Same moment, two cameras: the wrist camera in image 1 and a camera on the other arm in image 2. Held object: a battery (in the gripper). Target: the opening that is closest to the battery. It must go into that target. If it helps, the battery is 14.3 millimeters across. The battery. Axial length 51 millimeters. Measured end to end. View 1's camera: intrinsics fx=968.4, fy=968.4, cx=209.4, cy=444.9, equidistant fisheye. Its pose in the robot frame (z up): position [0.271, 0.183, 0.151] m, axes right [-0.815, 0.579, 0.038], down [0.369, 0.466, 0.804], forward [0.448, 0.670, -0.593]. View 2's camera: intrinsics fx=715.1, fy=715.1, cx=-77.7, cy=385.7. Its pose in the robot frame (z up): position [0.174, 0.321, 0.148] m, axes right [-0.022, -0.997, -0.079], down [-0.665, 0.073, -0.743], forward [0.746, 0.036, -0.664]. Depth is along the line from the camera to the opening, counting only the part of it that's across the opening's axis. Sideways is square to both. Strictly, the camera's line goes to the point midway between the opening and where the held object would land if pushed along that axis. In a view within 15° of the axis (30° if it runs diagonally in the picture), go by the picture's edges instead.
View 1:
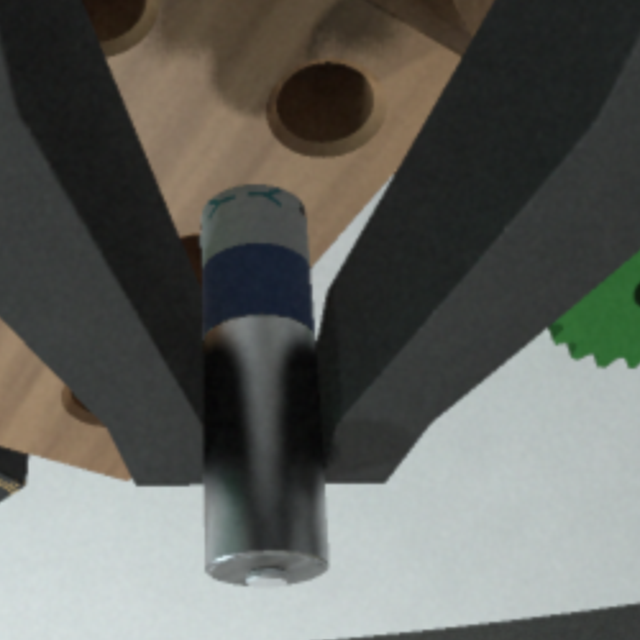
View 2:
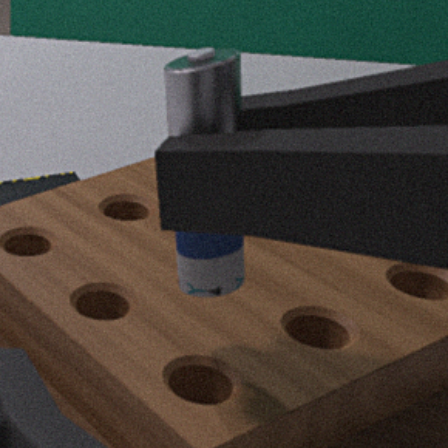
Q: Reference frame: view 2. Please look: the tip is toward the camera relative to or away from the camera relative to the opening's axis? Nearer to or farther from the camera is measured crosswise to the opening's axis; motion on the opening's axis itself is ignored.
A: Away
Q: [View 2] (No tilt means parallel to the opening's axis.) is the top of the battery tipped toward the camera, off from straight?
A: no
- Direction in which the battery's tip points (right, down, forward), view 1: [-0.01, -0.92, 0.39]
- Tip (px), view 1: (253,214)
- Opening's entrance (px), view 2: (201,379)
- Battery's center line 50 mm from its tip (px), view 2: (201,58)
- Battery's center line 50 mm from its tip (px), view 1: (267,572)
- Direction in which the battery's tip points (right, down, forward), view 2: [0.25, 0.81, 0.53]
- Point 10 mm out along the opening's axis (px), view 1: (336,148)
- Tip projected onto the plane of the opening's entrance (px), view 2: (197,344)
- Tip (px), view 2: (211,283)
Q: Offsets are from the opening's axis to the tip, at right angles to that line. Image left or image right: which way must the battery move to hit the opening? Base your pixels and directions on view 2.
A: Image right
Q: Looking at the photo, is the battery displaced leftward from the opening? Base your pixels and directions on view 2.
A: Yes
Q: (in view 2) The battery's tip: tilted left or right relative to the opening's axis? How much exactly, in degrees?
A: Right, 13°
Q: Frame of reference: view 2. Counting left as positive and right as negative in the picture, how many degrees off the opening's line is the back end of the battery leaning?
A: 13°
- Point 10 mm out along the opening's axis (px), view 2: (209,346)
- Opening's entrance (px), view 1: (327,109)
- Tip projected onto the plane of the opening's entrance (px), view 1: (245,137)
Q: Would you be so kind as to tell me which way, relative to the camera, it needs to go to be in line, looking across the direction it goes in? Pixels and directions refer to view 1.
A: Toward the camera
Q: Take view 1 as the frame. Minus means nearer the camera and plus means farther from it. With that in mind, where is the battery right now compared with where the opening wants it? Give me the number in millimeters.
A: +2.6 mm
